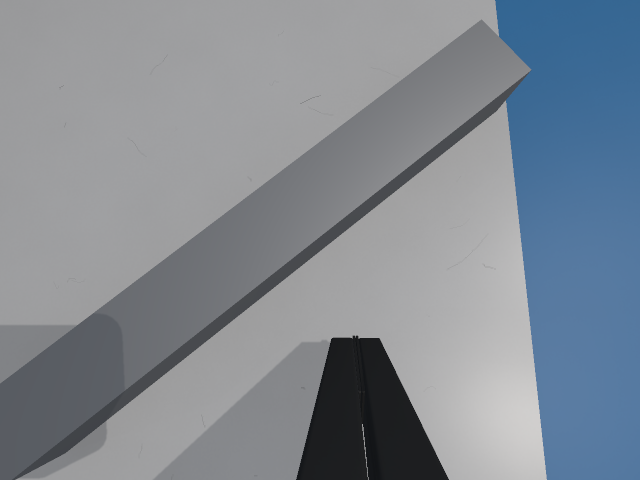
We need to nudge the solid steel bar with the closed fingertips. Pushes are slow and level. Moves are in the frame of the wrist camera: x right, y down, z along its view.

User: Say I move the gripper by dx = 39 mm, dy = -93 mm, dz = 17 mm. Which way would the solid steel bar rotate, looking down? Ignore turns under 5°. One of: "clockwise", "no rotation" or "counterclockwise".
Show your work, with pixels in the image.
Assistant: The push goes from (354, 350) to (462, 66).
In the image, it goes mostly up.
The center of mass is at (271, 238).
The push's line passes right of the center of mass.
Pushing up, right of the center of mass, turns it counterclockwise.
Answer: counterclockwise
